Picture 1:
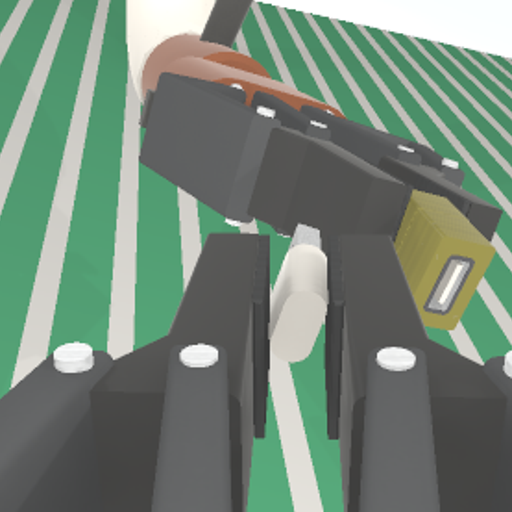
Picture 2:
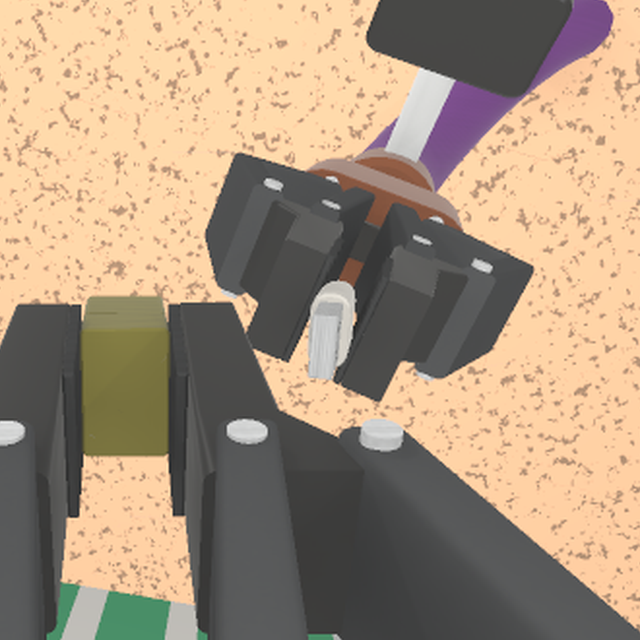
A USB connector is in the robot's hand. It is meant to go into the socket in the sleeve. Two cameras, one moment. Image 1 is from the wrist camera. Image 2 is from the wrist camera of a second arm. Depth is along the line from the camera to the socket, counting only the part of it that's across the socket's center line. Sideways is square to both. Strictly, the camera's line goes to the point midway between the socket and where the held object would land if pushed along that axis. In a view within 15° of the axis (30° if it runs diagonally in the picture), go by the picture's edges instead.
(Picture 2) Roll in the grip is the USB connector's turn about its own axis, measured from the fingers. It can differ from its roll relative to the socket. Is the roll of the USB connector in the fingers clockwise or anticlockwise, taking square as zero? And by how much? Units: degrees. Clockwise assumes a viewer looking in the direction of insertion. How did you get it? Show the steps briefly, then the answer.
Across its tip, its midline runs from x=309, y=346 to x=335, y=349
Square in the fingers, that would run from x=310, y=343 to x=334, y=352
So it's rolled about 18° clockwise
Answer: Clockwise, 18°

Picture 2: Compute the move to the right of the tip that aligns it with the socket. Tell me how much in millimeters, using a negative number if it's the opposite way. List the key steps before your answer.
Tip at x=322, y=347, socket at x=124, y=353
Gap along the axis ≈ 0.8 mm
Pushed straight in, it lands at x=323, y=349
Its miss has a component of 185.4 px to the right
Scale that way ≈ 5.54 px/mm
Offset = 185.4 / 5.54 = 33.5 mm
Answer: -33.5

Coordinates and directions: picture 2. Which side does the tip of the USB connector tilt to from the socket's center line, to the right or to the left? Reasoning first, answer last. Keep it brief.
Tip at x=322, y=347
20 mm back along its center line: x=332, y=322
If it were straight, that would be at x=301, y=322
The difference has a component of 28.2 px to the right
At about 5.04 px/mm, that's 28.2 / 5.04 = 5.6 mm
Its tail end leans asin(5.6 / 20) = 16° that way, so its tip points to the left
Answer: Left
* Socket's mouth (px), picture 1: x=448, y=285
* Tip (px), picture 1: x=299, y=253
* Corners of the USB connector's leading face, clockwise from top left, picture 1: x=298, y=222, x=320, y=229, x=299, y=283, x=278, y=276
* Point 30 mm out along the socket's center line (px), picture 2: x=124, y=315
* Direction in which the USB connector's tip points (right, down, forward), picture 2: [-0.32, 0.29, -0.90]
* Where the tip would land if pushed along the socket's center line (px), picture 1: x=297, y=251

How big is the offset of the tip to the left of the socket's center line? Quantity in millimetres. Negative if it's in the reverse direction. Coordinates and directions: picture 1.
21.0
